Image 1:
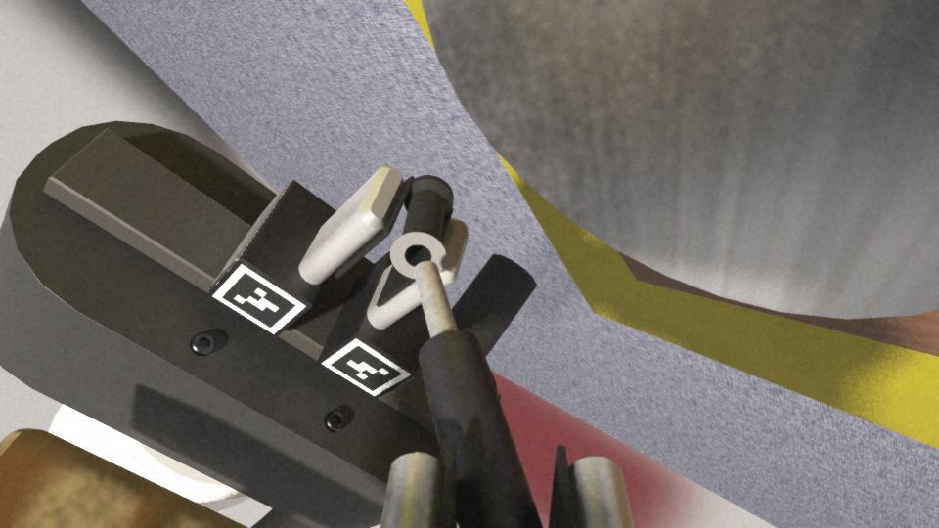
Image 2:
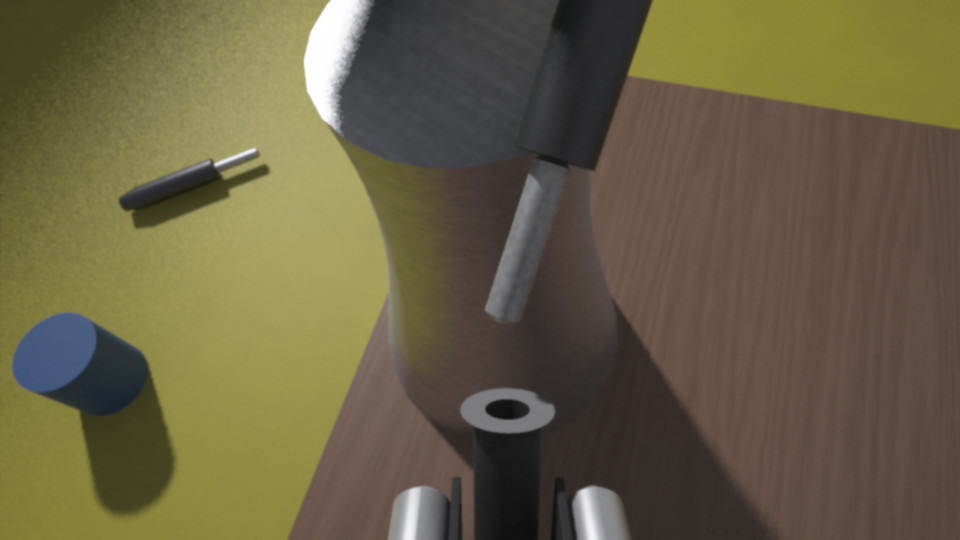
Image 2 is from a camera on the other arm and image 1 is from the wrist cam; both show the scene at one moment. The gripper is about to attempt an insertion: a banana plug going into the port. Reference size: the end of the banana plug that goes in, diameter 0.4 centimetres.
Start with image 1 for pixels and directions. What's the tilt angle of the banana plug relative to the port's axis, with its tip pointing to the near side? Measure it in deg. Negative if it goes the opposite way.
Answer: 5
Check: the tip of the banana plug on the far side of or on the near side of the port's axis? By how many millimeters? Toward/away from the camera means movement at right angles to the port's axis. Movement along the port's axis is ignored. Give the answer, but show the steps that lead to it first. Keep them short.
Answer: Image 1: tip at [425, 267], port at [418, 256]
Image 2: tip at [501, 320], port at [507, 409]
Let g be the gap along the axis, d the offset away from image 1's camera, and s the offset to the right in image 1
s ≈ 1.5 mm
In image 1 it looks 1.7 mm out along the axis: 0.55 g + 0.84 d - 0.01 s = 1.7
In image 2 it looks 9.4 mm out along the axis: 0.89 g - 0.38 d + 0.25 s = 9.4
Solving: g = 8.6 mm, d = -3.6 mm
So: near side, 3.6 mm
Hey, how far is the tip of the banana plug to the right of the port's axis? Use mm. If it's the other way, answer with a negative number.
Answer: 1.5
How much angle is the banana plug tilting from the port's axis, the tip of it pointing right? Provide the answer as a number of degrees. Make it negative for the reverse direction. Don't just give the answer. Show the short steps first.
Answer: Tip at [425, 267]
30 mm back along its center line: [470, 424]
If it were straight, that would be at [402, 407]
The difference has a component of 71.8 px right
At about 8.15 px/mm, that's 71.8 / 8.15 = 8.8 mm
Its back end leans asin(8.8 / 30) = 17° that way, so its tip points left
So: -17
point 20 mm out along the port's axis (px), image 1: [404, 328]
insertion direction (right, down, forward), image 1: [0.02, -0.55, 0.84]
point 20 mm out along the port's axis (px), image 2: [509, 222]
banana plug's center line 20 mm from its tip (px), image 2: [560, 139]
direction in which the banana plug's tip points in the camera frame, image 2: [-0.30, 0.94, 0.17]
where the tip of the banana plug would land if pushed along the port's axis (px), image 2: [500, 393]
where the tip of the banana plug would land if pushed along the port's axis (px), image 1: [429, 240]
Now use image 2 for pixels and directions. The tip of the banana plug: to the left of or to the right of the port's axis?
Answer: left
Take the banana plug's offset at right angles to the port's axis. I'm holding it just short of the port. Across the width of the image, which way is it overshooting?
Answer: To the left.
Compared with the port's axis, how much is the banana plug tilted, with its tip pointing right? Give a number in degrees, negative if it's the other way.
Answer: -17
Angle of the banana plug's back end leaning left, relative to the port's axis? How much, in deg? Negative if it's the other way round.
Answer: -17
